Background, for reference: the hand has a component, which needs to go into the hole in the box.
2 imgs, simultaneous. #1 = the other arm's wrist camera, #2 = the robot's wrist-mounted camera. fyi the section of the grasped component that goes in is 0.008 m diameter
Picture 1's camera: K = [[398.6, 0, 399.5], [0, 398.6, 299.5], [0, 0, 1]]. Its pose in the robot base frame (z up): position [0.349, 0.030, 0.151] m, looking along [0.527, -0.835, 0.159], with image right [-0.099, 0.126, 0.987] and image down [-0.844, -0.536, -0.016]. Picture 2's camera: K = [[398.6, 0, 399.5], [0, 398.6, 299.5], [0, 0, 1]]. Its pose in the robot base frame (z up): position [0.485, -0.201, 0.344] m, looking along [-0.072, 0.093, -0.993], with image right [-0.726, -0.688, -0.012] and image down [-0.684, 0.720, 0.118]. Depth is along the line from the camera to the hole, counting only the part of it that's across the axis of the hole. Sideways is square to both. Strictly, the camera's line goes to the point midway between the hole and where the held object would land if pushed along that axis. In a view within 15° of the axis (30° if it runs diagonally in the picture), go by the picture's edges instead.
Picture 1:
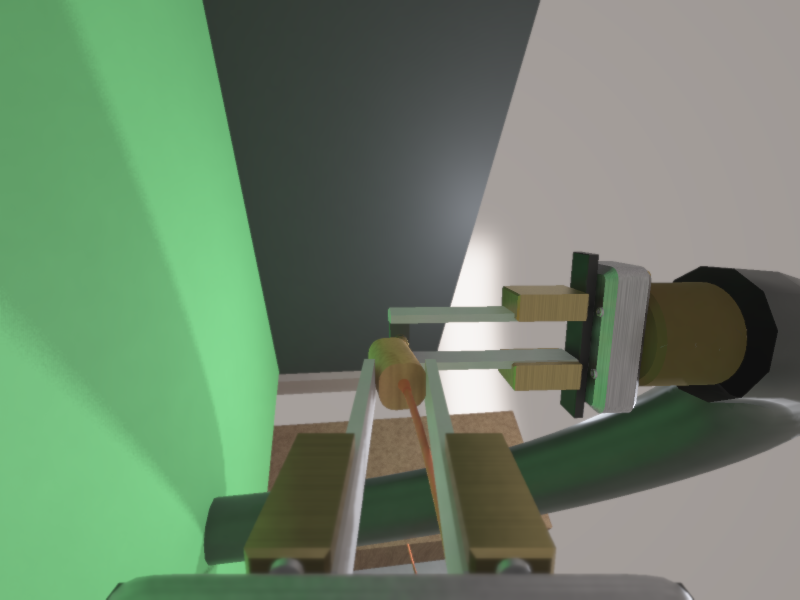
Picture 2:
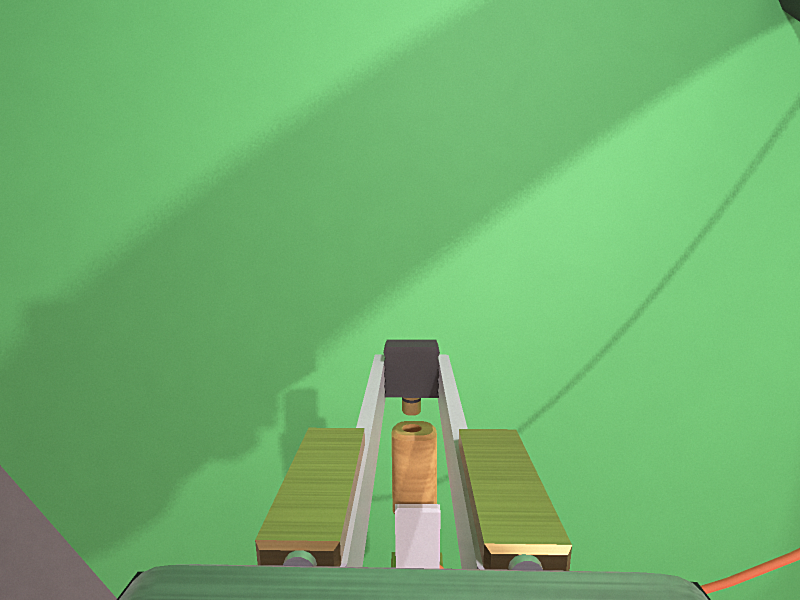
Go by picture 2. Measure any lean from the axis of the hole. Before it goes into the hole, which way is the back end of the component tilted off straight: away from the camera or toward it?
The back end is tilted 7.7° toward the camera.

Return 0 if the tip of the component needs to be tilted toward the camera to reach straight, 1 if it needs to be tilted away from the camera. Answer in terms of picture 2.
0

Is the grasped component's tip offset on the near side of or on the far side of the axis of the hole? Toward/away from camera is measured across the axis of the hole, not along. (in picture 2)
near side

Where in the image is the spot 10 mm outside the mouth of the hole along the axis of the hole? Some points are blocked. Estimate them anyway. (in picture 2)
(411, 406)

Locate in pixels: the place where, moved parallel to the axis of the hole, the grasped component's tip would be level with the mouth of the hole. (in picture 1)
(405, 353)

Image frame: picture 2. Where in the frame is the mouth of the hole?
(411, 428)

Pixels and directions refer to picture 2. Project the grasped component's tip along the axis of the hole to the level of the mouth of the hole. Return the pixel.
(411, 436)

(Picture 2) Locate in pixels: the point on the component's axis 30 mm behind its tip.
(411, 343)

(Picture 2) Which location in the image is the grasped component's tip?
(411, 411)

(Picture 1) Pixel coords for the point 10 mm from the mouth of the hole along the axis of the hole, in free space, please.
(385, 347)

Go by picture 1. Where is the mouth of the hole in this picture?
(388, 354)

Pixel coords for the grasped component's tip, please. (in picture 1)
(400, 346)

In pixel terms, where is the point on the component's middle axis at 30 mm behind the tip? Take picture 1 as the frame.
(397, 330)

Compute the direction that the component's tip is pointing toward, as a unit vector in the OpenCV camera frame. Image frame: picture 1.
[0.06, 0.20, -0.98]
